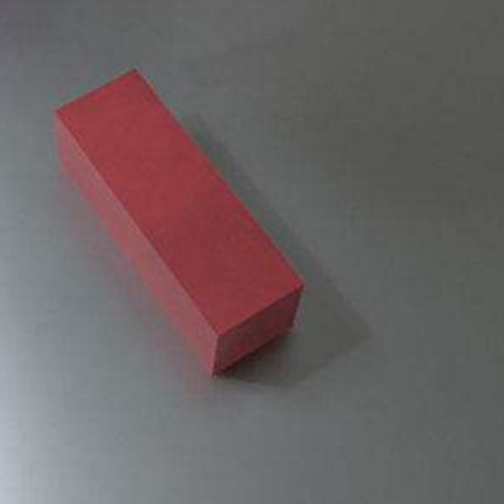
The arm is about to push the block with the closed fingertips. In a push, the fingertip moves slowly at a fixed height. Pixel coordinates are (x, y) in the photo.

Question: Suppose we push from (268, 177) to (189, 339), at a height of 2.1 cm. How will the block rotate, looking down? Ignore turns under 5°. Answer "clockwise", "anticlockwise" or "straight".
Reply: clockwise
